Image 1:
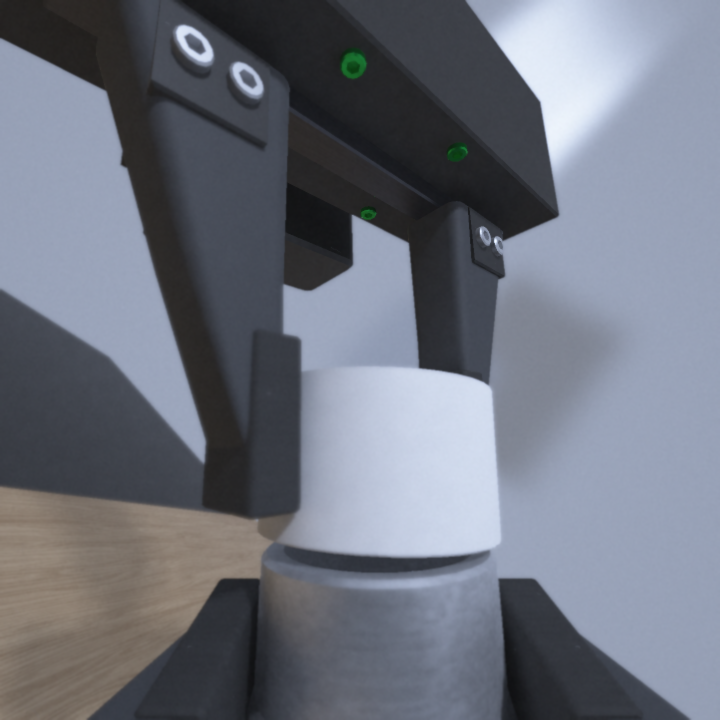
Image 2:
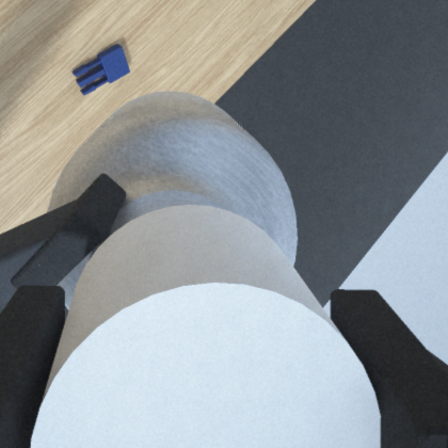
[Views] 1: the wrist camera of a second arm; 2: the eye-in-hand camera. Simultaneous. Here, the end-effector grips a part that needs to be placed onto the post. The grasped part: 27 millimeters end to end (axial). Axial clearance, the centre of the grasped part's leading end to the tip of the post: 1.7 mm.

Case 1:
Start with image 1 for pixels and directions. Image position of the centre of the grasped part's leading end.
(376, 530)
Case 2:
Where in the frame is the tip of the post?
(377, 544)
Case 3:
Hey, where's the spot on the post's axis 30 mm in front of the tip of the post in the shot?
(374, 382)
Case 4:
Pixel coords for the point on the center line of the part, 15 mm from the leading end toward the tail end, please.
(378, 450)
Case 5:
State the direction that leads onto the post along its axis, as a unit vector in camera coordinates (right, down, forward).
[0.00, 0.97, -0.24]
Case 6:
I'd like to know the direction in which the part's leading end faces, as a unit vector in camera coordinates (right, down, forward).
[-0.04, 0.96, -0.28]
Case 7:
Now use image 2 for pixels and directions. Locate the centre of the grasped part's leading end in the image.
(187, 320)
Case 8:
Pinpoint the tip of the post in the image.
(174, 327)
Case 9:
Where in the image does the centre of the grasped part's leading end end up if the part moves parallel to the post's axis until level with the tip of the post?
(187, 314)
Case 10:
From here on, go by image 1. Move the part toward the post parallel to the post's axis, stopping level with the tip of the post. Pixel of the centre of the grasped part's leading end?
(377, 540)
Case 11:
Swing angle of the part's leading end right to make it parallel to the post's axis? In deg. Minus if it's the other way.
+2
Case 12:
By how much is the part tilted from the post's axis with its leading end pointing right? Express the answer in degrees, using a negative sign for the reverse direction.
-2
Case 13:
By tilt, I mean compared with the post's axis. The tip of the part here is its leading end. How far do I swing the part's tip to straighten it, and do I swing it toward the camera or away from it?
2°, away from the camera
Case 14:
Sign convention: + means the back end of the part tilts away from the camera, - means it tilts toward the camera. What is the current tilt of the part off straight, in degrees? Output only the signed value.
+2
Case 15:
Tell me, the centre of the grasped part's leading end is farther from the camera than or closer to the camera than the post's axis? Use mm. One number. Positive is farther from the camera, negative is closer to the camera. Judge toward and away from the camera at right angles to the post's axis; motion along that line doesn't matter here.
+3.5
